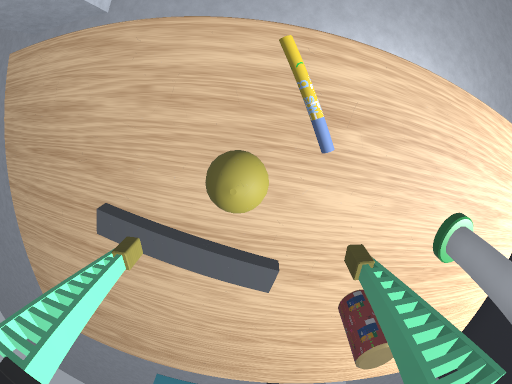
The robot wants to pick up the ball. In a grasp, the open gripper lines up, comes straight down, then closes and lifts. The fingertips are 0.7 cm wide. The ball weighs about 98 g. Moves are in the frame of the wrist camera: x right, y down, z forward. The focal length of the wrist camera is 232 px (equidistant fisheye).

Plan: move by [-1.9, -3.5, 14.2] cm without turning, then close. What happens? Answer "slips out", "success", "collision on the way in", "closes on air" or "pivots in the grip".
success
